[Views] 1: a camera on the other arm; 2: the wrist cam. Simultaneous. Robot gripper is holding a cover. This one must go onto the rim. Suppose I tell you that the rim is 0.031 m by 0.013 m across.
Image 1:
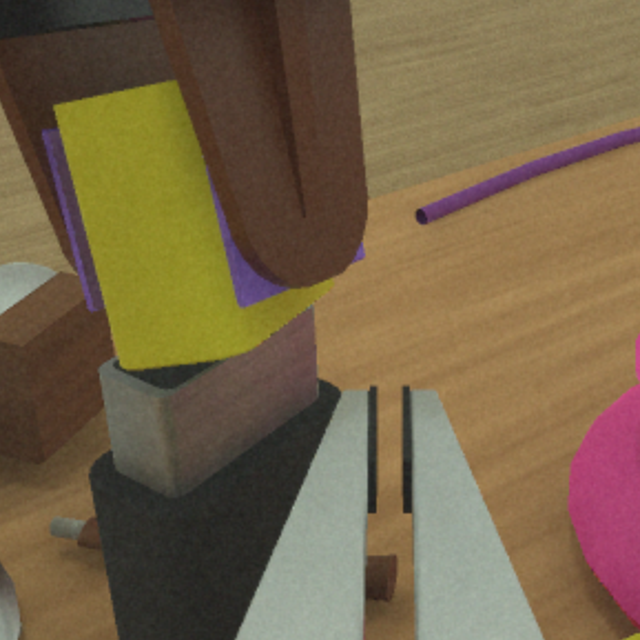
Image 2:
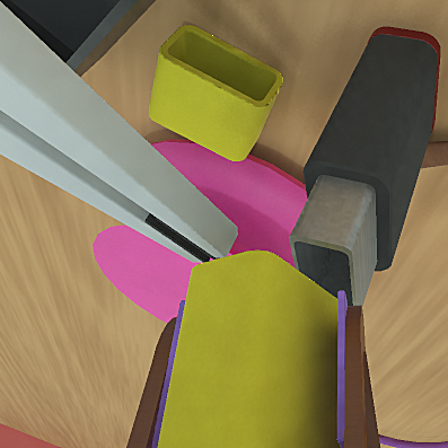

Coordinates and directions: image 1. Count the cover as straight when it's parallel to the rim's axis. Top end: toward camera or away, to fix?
toward

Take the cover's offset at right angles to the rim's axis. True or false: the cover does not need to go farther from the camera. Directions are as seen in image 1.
False

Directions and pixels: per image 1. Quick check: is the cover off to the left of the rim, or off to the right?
It's off to the right.

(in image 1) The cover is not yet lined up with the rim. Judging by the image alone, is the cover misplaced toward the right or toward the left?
Toward the right

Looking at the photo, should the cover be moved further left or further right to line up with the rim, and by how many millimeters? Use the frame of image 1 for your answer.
Further left, 3 mm

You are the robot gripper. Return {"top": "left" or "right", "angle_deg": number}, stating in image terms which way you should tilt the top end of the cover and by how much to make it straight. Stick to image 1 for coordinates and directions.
{"top": "right", "angle_deg": 7}

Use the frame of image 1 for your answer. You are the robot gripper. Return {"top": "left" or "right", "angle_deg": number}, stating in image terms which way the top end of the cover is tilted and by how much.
{"top": "left", "angle_deg": 7}

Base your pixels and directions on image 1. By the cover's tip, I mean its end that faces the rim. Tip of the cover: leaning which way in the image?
Right
